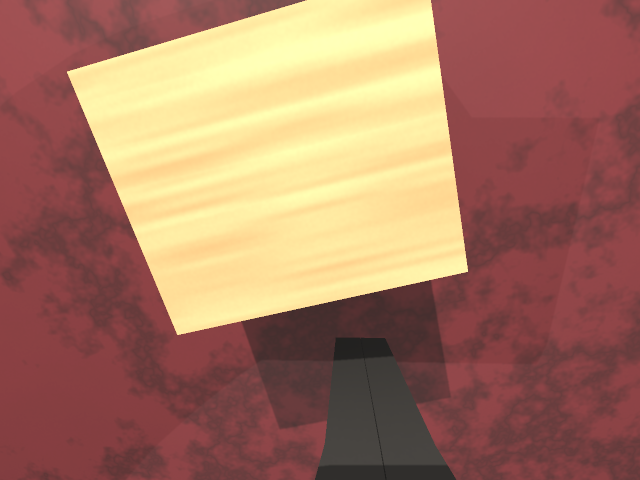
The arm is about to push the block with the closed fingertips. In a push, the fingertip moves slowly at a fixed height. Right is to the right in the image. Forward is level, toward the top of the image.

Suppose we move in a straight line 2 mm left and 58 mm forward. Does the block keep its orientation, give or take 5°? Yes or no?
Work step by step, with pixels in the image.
The push goes from [359, 342] to [358, 127].
In the image, it goes mostly up.
The center of mass is at [292, 167].
The push's line passes right of the center of mass.
Pushing up, right of the center of mass, turns it counterclockwise.
Answer: No

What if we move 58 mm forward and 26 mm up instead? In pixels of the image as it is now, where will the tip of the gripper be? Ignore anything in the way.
[386, 122]
